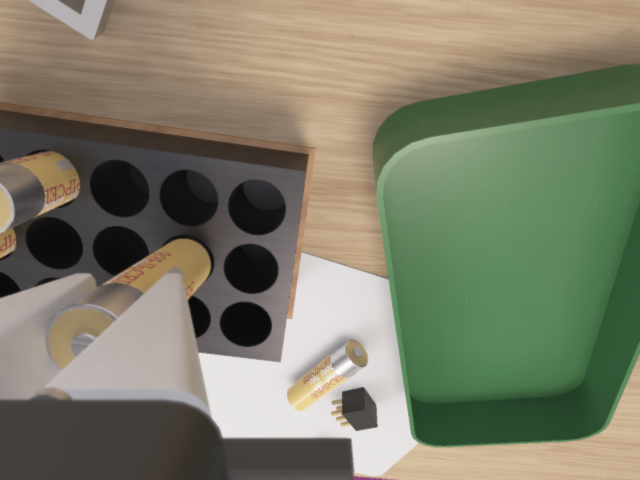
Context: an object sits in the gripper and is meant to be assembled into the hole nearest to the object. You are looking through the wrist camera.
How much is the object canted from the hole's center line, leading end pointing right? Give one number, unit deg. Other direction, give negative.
0
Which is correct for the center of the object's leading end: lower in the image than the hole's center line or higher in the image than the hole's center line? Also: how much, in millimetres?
higher, 1.1 mm
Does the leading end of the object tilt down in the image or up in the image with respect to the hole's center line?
down
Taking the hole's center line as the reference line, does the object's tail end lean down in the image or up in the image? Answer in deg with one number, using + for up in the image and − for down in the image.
8
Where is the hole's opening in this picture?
[186, 260]
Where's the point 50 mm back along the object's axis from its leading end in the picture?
[120, 317]
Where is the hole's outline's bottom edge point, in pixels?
[189, 286]
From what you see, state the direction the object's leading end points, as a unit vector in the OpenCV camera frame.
[0.01, -0.21, 0.98]
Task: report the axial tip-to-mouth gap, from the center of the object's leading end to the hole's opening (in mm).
4.8 mm
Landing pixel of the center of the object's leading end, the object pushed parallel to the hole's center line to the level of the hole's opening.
[189, 258]
